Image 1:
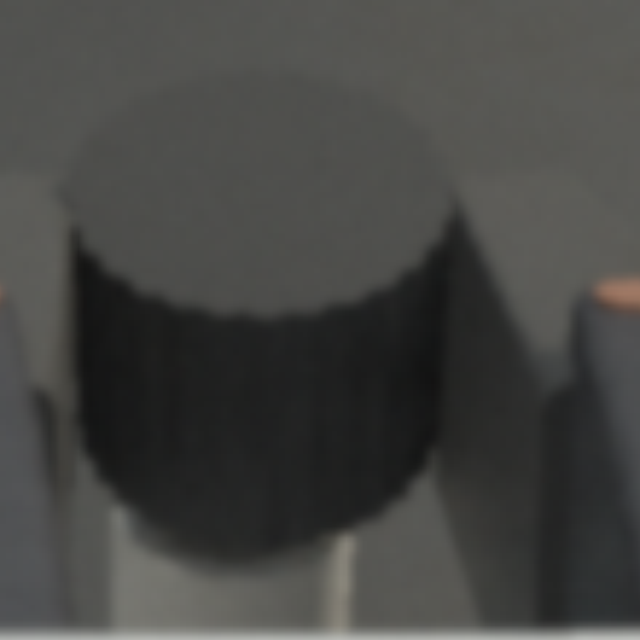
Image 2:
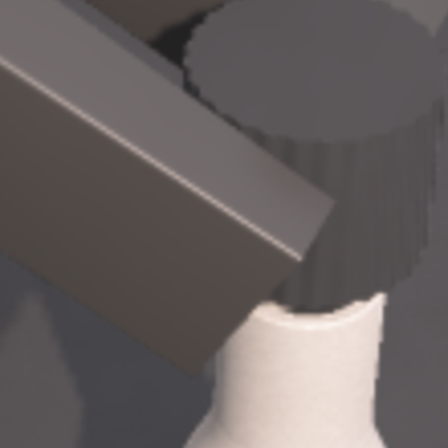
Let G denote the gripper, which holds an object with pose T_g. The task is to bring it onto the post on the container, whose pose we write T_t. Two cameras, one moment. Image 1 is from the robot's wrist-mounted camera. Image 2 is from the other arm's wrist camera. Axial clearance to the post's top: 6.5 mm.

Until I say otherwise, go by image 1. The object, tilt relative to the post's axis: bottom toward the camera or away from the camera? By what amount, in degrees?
0°

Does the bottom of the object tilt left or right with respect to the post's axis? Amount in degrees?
Right, 2°

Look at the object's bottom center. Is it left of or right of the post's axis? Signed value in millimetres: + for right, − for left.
1

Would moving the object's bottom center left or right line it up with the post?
Left
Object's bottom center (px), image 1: x=257, y=420
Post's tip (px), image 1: x=233, y=493
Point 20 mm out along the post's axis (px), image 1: x=241, y=256
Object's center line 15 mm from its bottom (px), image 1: x=258, y=237
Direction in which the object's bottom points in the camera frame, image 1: [0.02, 0.73, 0.69]
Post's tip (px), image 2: x=303, y=268
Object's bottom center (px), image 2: x=301, y=225
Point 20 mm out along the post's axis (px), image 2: x=316, y=103
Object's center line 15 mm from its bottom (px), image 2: x=312, y=96
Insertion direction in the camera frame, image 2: [0.04, 0.76, 0.65]
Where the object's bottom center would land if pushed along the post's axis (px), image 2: x=297, y=277
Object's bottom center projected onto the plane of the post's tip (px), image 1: x=254, y=493
